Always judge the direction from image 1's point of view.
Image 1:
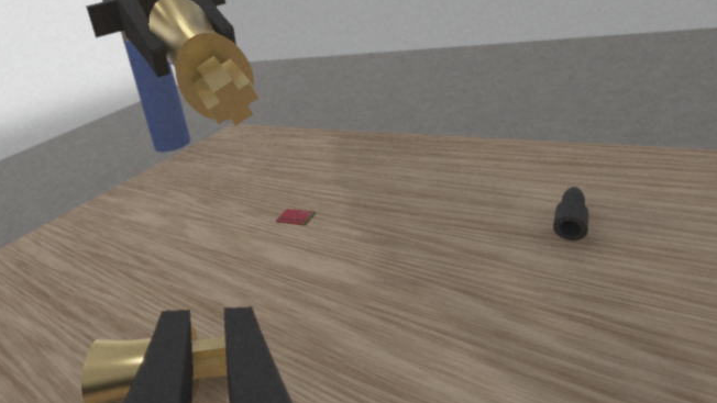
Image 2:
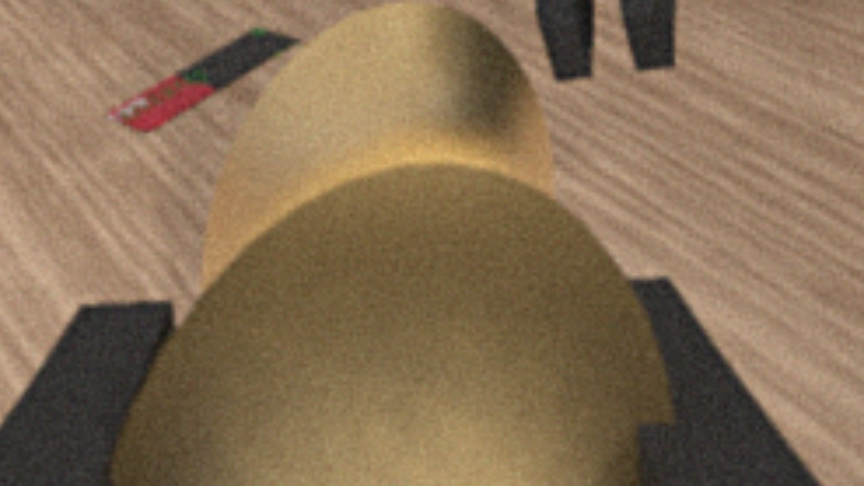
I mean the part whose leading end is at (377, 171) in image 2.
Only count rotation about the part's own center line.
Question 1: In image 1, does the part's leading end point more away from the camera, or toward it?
Toward
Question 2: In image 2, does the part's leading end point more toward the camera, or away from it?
Away
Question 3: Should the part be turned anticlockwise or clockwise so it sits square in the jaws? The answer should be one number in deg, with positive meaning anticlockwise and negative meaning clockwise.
-20
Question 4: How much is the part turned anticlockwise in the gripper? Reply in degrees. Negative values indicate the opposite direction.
20
